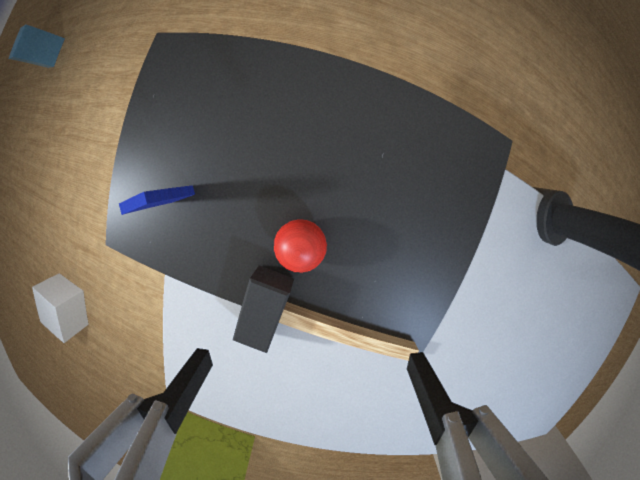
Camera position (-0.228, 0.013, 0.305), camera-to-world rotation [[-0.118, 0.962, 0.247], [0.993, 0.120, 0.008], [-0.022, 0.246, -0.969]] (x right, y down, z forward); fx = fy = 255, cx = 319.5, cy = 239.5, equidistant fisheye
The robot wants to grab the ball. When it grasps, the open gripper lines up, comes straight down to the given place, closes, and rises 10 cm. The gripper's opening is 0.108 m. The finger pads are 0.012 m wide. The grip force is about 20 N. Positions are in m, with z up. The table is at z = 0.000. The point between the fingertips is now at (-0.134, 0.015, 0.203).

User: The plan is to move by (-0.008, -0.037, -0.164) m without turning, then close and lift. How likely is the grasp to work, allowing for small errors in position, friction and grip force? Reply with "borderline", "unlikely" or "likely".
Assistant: borderline

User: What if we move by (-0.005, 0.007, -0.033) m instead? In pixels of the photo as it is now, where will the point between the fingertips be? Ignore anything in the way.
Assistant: (322, 325)

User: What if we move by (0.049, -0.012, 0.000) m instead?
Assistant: (281, 415)

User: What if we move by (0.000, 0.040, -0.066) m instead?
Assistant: (365, 311)

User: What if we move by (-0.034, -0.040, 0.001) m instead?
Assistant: (228, 299)
